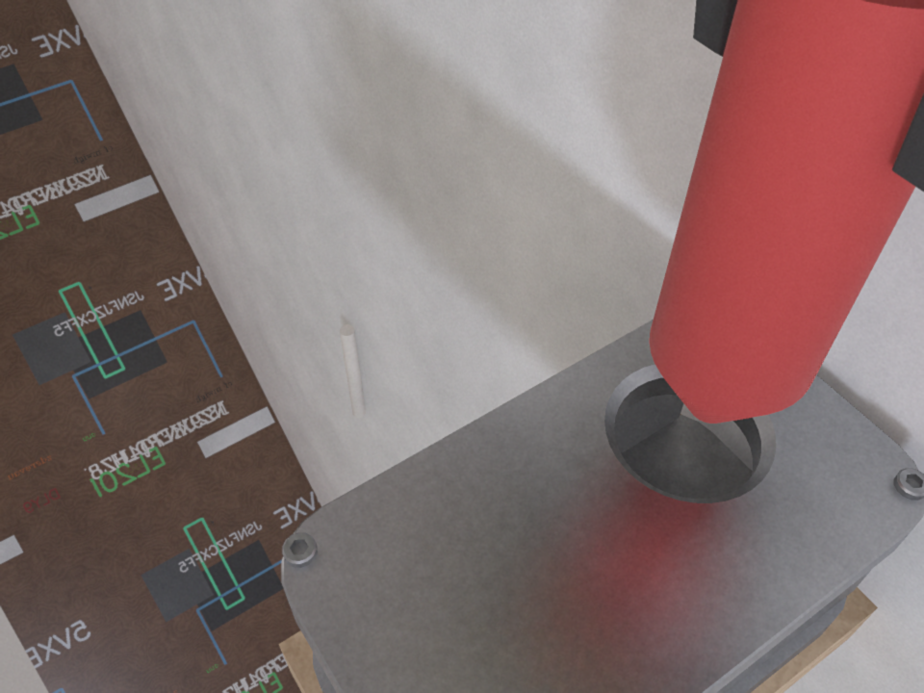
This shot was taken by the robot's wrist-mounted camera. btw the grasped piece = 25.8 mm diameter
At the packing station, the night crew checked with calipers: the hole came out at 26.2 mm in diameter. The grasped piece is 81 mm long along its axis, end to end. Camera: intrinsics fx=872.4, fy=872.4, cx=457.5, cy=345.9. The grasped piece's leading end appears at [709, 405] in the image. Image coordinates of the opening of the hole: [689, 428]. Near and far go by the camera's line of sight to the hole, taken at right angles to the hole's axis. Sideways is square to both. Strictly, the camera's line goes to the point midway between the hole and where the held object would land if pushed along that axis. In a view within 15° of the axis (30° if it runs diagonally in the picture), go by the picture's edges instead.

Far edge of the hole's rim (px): [709, 375]
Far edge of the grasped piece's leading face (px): [715, 389]
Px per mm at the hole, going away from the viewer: 4.5
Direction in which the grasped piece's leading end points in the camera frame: [0.00, 0.63, 0.78]
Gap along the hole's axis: 7.6 mm
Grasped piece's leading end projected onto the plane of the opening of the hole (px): [700, 430]
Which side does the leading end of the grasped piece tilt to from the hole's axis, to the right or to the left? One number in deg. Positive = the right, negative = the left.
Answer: 0
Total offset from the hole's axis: 1.8 mm
